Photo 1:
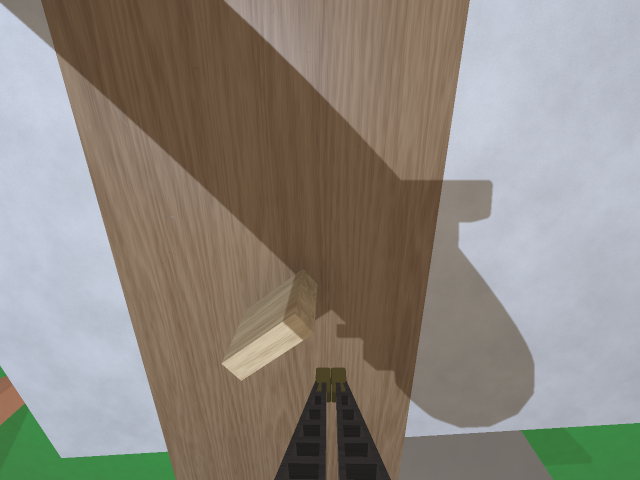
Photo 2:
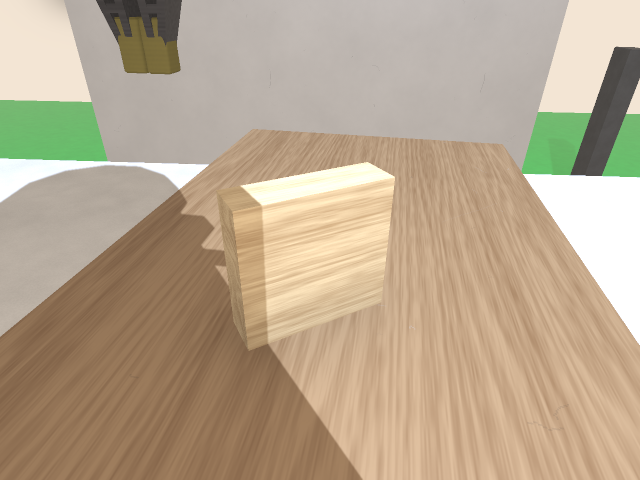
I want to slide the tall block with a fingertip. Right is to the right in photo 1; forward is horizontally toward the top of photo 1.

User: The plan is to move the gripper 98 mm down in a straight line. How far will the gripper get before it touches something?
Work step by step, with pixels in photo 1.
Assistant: Path of the gripper's tip: (330, 372) to (329, 279)
Height above the table: 106 mm to 8 mm
After 71 mm, a finger hits the tall block at (311, 330).
Answer: About 71 mm
